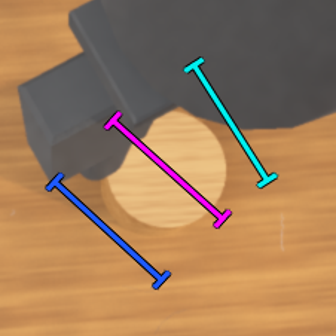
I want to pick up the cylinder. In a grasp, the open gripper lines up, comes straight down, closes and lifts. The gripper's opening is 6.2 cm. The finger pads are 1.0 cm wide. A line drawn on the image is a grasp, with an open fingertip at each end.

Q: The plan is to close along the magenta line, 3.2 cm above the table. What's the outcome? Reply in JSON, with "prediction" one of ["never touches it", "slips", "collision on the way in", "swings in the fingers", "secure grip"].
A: {"prediction": "secure grip"}
